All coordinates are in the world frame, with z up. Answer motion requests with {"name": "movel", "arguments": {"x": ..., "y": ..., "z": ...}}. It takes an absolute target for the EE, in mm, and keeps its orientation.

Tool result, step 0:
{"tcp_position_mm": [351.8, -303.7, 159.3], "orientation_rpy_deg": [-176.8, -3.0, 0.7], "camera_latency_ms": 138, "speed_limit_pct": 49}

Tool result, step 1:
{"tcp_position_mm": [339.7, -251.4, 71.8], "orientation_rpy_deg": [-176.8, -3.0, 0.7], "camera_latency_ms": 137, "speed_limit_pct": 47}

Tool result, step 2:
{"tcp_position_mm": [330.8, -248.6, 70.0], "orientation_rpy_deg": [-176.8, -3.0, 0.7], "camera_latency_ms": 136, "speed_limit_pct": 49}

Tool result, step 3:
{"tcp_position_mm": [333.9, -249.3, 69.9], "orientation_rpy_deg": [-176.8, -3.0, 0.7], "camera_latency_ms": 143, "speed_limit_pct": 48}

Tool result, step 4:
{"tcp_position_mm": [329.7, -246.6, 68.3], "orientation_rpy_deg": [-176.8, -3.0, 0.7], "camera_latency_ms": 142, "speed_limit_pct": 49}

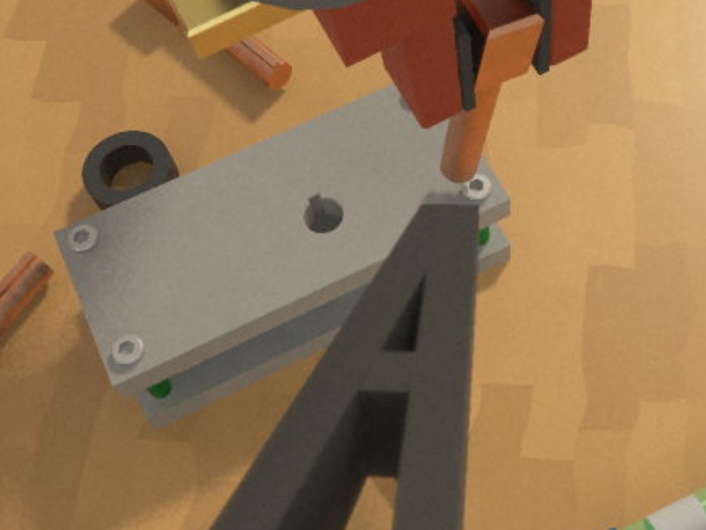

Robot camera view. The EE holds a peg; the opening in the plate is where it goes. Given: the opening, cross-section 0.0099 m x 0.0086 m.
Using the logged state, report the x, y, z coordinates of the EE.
[329.7, -246.6, 68.3]
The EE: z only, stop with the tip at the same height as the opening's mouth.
{"name": "movel", "arguments": {"x": 329.7, "y": -246.6, "z": 62.1}}
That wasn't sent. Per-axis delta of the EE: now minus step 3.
[-4.2, 2.7, -1.6]
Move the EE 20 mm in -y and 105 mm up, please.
{"name": "movel", "arguments": {"x": 329.7, "y": -266.6, "z": 173.3}}
